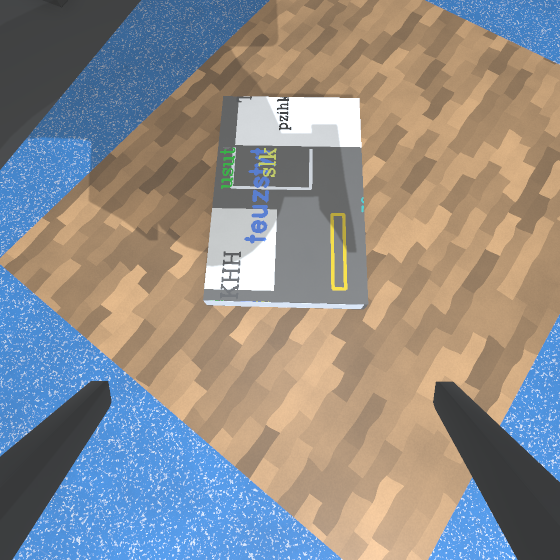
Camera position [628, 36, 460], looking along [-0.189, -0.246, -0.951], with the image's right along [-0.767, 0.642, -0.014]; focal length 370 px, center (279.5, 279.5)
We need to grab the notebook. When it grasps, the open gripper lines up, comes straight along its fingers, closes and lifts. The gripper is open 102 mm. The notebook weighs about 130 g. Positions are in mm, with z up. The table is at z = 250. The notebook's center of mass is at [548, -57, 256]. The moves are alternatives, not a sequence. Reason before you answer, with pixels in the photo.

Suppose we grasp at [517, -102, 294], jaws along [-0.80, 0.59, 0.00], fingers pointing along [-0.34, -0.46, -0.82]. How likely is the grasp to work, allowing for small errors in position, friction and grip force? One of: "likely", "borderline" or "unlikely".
Open fingertips: [190, 82] and [366, 71]
Their height above the table: 44 mm
Way in: clear.
Between the pads: nothing. They close 35 mm short of it.
Answer: unlikely

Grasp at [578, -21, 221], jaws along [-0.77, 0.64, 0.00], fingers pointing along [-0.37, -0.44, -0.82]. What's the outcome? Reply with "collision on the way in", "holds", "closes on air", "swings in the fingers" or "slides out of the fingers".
Open fingertips: [212, 283] and [363, 282]
Their height above the table: -29 mm
Way in: a finger hits the table at [376, 307].
Answer: collision on the way in

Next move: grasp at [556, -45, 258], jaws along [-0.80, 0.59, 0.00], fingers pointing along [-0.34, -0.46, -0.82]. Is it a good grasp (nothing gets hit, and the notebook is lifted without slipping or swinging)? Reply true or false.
Open fingertips: [207, 218] and [373, 208]
Their height above the table: 8 mm
Way in: clear.
The fingers overlap it by 8 mm from their tips.
Width at the pads: 92 mm
Once gripped, the pads press on it about 5° from head-on.
Weight: about 130 g
Center of mass: [288, 194]
The pads can hold that.
Answer: true

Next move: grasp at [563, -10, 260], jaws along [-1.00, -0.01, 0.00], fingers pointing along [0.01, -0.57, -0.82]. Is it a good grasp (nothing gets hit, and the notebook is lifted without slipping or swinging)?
Open fingertips: [252, 316] and [383, 208]
Their height above the table: 10 mm
Way in: clear.
The fingers overlap it by 6 mm from their tips.
They meet a corner or a slope.
That's too steep for friction to hold.
Answer: No
